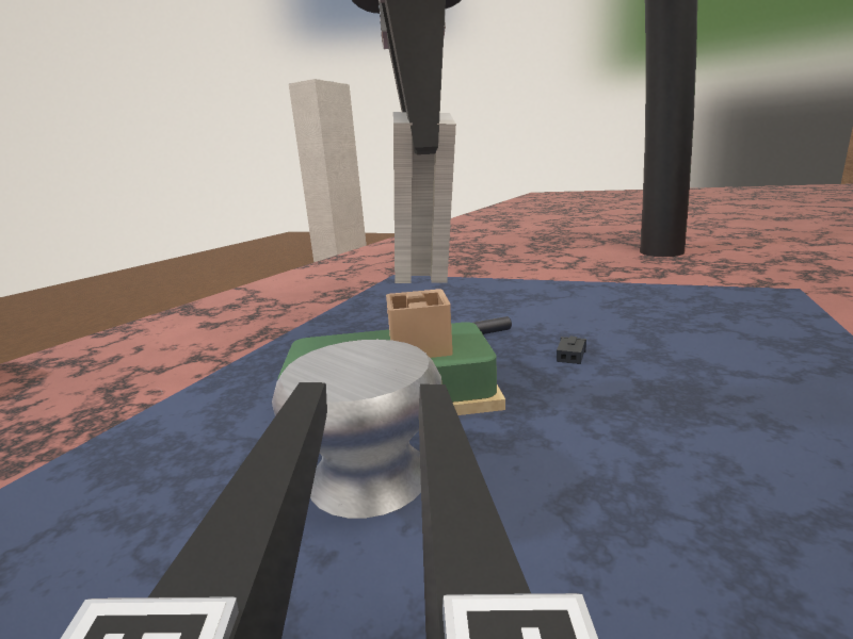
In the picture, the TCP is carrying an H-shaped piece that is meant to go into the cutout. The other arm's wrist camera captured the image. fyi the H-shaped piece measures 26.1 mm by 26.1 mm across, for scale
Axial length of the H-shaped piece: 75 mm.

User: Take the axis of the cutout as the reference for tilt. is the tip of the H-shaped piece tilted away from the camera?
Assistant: yes
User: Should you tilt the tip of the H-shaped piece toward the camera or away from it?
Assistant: toward
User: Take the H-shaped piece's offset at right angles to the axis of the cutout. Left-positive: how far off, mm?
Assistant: -2.8 mm
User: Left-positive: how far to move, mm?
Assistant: 2.8 mm
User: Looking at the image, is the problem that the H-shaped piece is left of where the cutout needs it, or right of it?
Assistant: It's right of it.
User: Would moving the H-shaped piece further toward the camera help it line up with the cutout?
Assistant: No
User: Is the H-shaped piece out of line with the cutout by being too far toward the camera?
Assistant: Yes
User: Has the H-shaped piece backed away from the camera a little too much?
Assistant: No
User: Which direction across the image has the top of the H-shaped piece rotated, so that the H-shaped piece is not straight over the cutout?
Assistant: Right
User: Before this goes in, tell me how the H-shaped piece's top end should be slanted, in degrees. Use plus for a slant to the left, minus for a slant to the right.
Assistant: +5°
